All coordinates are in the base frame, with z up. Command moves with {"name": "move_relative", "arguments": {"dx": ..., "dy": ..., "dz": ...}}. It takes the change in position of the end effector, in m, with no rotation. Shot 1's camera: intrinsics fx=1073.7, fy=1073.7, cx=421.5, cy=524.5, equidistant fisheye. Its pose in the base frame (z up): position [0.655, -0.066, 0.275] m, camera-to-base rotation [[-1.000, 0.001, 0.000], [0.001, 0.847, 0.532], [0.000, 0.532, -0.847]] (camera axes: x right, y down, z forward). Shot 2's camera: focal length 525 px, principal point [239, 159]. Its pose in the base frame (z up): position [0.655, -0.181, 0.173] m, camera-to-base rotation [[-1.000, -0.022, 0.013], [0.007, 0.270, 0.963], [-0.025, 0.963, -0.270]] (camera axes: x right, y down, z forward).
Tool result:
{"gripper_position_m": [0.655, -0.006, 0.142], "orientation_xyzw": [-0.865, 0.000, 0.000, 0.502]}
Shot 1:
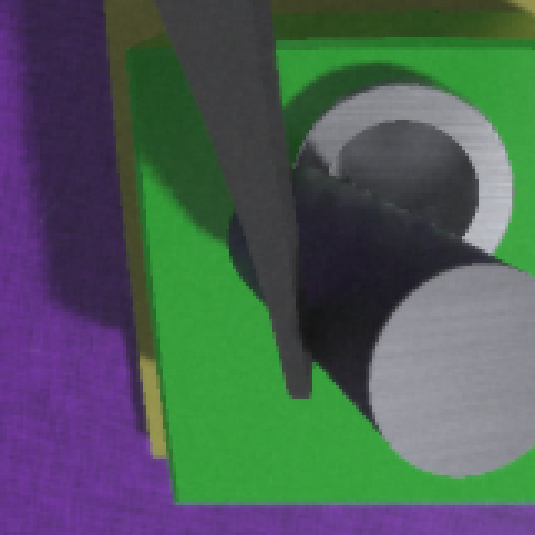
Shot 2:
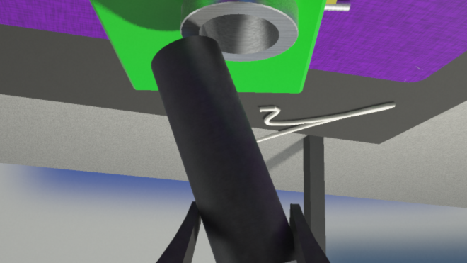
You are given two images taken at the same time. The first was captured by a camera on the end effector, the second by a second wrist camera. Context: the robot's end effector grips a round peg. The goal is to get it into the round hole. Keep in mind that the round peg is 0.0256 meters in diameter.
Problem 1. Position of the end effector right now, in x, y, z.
[0.655, -0.006, 0.142]
